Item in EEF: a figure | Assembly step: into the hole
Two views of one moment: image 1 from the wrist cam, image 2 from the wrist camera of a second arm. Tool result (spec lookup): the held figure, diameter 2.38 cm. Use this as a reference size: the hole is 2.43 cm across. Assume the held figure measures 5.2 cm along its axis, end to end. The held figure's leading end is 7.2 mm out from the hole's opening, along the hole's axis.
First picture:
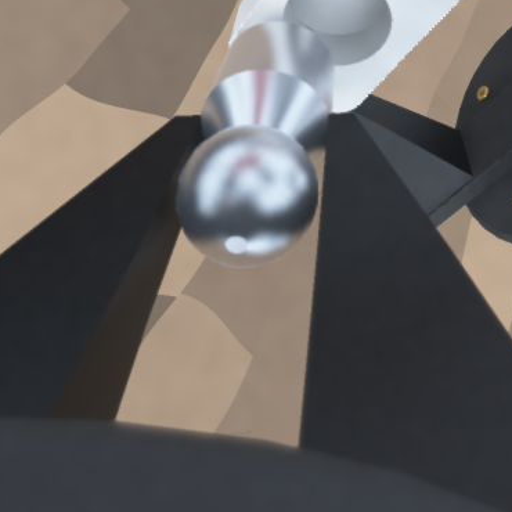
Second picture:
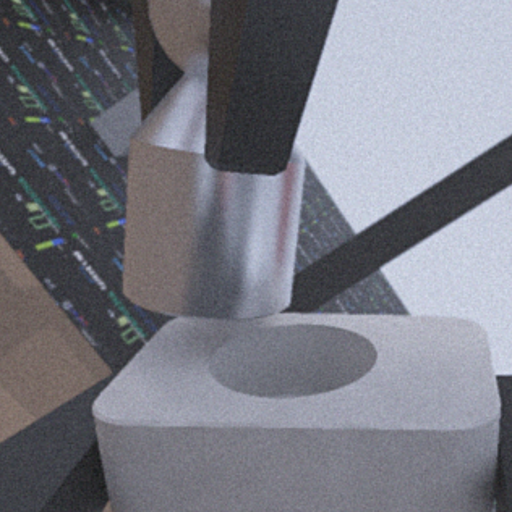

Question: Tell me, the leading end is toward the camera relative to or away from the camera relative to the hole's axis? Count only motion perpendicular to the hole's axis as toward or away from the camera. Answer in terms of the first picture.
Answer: away

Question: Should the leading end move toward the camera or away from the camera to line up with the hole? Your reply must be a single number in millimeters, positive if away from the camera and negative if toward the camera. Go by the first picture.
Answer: -9

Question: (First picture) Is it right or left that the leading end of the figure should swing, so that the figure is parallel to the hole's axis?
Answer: left

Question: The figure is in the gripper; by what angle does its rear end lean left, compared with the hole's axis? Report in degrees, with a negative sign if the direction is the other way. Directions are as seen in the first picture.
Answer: +2

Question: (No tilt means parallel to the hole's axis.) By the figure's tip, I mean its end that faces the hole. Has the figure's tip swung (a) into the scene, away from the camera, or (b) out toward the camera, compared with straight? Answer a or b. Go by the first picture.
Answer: a

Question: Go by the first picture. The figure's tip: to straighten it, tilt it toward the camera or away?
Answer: Toward, by 10°.
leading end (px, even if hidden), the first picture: (280, 70)
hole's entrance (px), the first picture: (337, 22)
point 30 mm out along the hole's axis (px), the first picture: (335, 114)
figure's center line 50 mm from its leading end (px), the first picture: (238, 236)
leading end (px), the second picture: (209, 296)
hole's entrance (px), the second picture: (295, 356)
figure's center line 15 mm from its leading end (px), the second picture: (217, 198)
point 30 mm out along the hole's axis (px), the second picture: (282, 153)
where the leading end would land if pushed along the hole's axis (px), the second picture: (214, 339)
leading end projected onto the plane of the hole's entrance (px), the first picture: (283, 50)

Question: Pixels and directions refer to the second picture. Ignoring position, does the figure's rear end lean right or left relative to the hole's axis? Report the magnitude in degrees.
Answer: right, 10 degrees

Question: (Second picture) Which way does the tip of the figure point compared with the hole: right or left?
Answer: Left
